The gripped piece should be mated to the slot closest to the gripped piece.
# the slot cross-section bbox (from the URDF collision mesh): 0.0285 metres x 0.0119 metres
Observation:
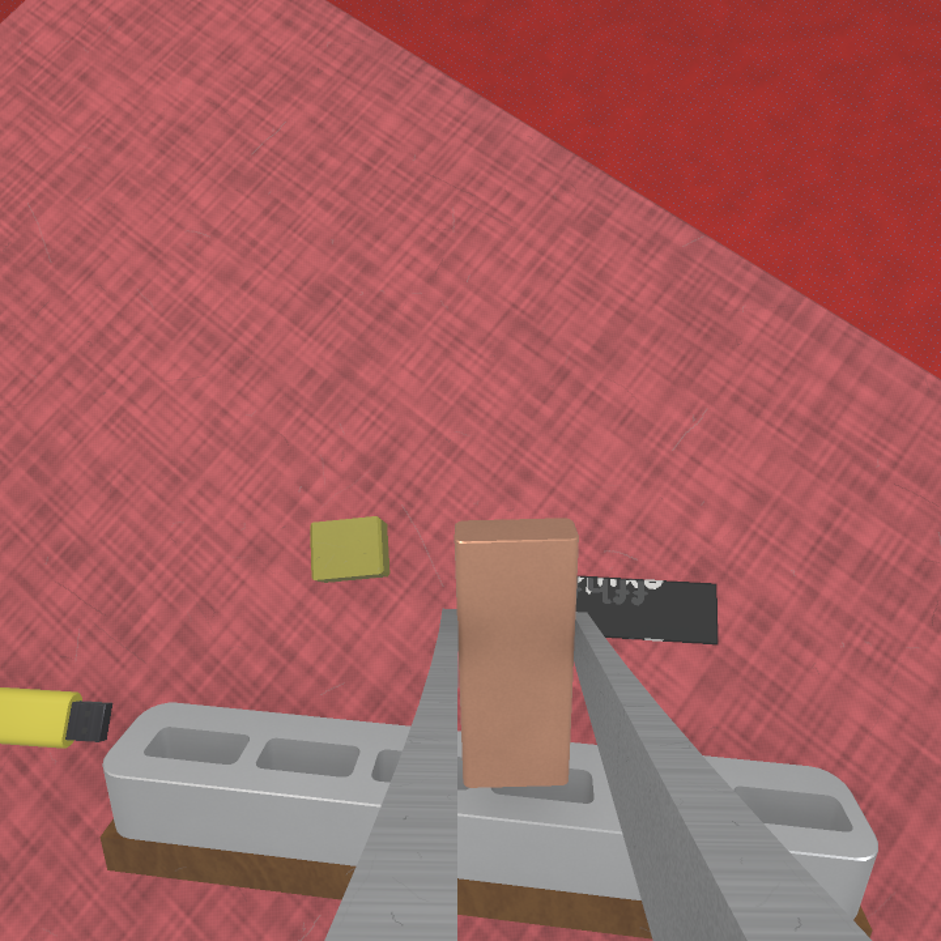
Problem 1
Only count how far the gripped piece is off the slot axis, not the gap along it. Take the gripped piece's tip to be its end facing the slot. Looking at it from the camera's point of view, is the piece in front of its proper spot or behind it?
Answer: front

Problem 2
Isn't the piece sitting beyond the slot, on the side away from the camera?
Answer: No

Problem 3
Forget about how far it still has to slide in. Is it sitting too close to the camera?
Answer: Yes

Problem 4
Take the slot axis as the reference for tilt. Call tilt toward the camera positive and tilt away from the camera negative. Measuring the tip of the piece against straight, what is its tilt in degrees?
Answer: -1.6°

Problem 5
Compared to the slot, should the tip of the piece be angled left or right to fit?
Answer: Left.

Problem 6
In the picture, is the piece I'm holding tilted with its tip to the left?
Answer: No

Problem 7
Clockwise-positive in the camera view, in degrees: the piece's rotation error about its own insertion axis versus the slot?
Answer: -6.7°

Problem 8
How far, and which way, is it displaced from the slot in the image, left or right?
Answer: 7.6 mm left

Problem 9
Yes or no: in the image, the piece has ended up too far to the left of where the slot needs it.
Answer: Yes
